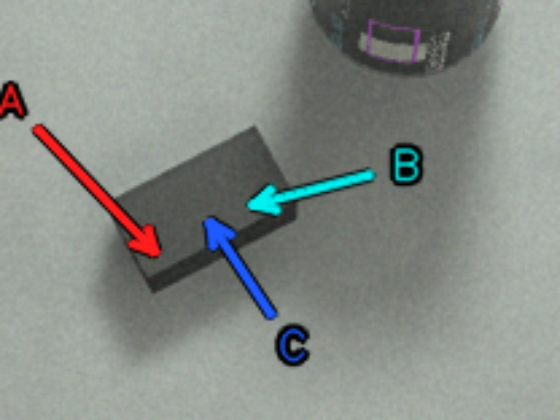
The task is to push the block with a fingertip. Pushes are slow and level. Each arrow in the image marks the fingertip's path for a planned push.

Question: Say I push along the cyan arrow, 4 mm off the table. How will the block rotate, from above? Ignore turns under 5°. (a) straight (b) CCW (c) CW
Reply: a

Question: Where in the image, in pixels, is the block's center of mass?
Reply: (203, 210)

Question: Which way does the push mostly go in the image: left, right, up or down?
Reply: left

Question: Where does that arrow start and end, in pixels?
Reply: From (369, 175) to (253, 204)
